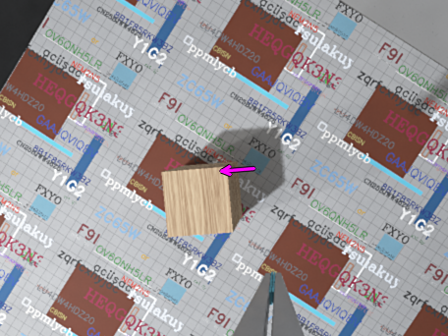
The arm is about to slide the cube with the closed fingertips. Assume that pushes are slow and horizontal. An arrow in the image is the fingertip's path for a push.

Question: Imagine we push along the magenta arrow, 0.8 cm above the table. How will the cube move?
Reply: It slides, and turns counterclockwise by about 25° (seen from above).
